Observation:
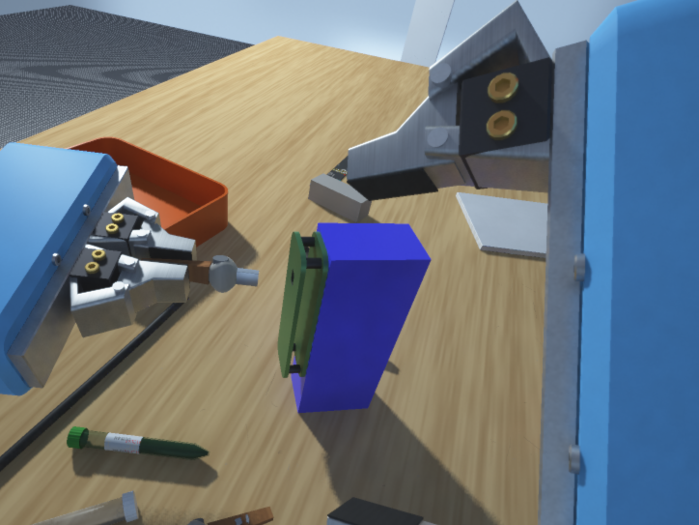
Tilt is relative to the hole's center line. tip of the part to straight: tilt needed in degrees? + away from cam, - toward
+8°
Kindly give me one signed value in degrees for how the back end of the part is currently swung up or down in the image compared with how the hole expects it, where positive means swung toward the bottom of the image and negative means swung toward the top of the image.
-7°
